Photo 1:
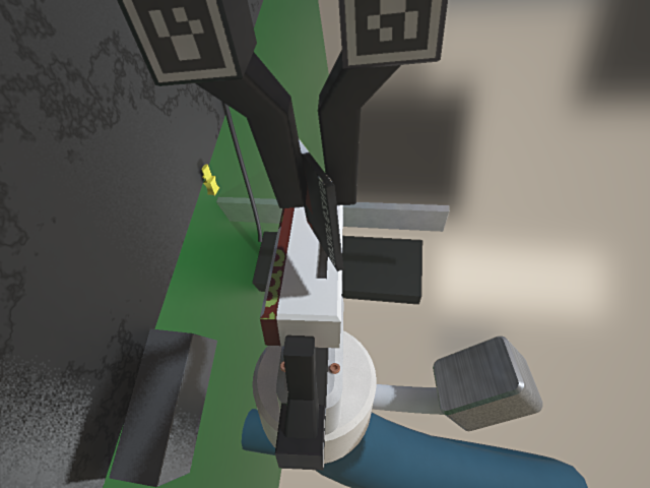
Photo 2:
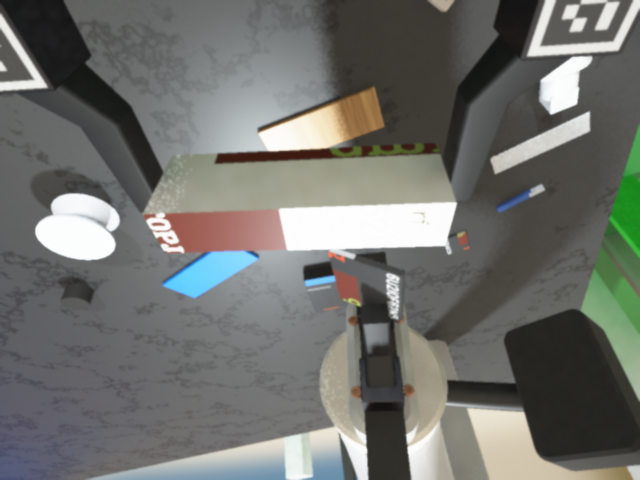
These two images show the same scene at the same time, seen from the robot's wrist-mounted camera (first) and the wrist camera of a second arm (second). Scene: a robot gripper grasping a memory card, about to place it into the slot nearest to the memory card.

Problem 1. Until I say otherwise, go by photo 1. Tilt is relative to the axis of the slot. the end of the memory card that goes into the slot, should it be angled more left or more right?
left

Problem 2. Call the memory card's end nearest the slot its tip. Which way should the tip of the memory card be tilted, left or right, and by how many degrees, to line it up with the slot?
Left, 6 degrees

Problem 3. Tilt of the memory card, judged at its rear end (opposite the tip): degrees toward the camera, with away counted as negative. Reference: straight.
5°

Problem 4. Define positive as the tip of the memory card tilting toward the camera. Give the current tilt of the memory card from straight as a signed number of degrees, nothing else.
-5

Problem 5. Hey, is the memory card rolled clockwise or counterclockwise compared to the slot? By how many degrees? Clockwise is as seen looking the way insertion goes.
Counterclockwise, 26°

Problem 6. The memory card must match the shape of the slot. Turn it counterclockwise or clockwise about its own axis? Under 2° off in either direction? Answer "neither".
Clockwise

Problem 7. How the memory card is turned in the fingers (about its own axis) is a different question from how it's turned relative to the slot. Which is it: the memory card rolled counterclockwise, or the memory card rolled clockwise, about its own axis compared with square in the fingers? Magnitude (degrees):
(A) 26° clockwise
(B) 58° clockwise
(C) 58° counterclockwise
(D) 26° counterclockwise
D

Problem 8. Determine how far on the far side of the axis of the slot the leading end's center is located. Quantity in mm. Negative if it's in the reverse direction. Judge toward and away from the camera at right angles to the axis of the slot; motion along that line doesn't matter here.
-8.6

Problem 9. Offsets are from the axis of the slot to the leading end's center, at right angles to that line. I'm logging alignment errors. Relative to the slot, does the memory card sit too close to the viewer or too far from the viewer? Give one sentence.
It sits too close to the viewer.
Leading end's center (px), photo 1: (324, 244)
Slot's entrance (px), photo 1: (322, 251)
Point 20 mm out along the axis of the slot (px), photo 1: (322, 205)
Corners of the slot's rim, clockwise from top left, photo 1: (319, 227), (329, 227), (326, 278), (315, 278)
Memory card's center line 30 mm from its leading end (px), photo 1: (311, 166)
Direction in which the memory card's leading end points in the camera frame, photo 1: [0.10, 0.66, 0.74]
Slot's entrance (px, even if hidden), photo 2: (334, 233)
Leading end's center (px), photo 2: (365, 260)
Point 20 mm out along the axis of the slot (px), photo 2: (337, 275)
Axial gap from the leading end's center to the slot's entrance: 11.5 mm
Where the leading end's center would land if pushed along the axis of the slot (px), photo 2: (365, 234)
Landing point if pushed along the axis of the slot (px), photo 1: (324, 269)
